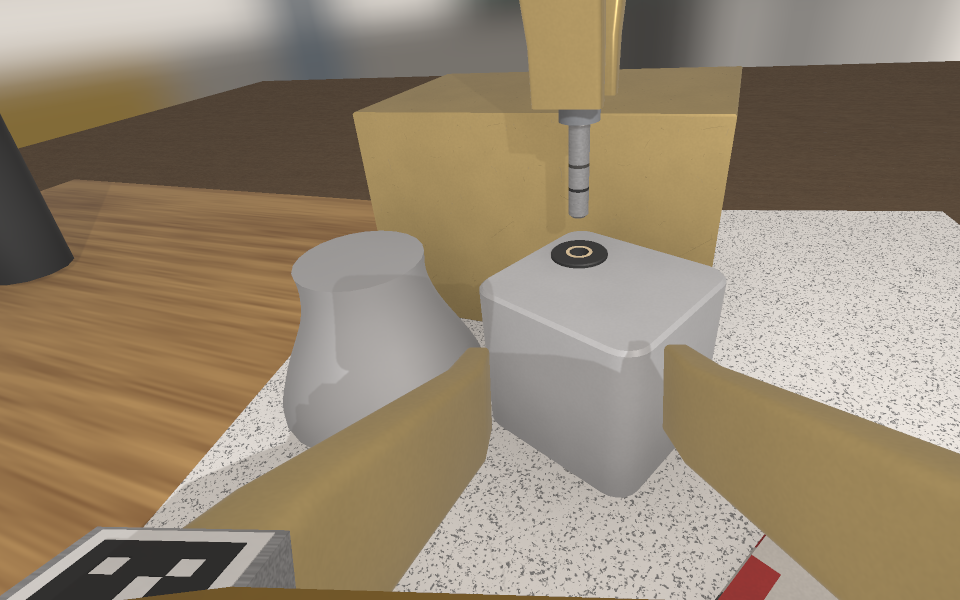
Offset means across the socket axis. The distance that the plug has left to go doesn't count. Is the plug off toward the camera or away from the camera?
toward the camera

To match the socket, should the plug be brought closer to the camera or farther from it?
Farther
